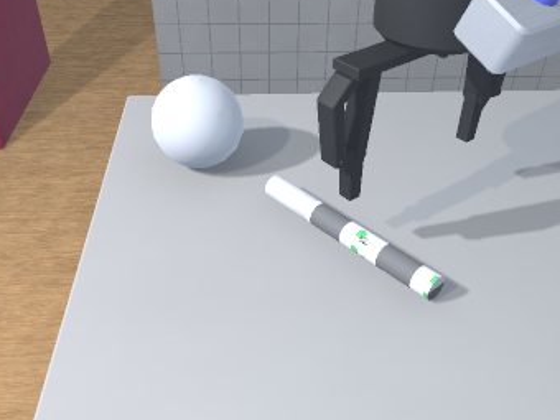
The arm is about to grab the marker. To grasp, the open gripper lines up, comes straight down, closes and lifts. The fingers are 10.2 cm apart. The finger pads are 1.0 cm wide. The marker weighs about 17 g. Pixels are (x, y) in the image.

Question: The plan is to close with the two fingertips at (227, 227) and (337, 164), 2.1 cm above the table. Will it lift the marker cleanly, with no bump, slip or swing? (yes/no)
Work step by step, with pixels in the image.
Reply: Way in: clear.
Between the pads: nothing. They close 0.5 cm short of it.
Answer: no
